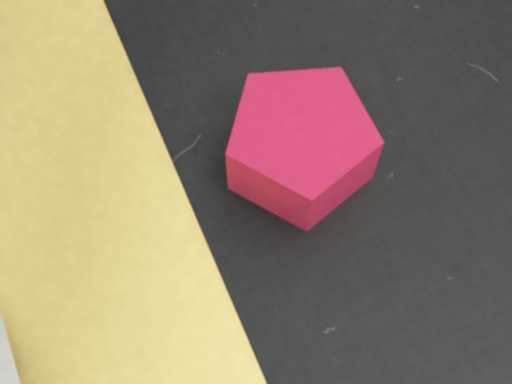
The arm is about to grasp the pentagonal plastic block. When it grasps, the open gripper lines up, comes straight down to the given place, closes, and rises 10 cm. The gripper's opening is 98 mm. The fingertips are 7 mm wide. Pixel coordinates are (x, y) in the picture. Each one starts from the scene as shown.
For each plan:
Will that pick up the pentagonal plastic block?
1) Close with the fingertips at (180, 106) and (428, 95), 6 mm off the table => Yes
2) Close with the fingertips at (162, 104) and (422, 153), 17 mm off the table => Yes
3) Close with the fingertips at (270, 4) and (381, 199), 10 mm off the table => Yes
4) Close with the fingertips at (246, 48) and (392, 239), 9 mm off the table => Yes
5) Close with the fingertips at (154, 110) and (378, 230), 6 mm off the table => Yes
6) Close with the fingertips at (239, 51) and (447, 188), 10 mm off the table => No
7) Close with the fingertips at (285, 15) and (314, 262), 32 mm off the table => No
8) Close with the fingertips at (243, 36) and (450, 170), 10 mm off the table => No
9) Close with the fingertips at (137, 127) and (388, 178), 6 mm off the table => Yes
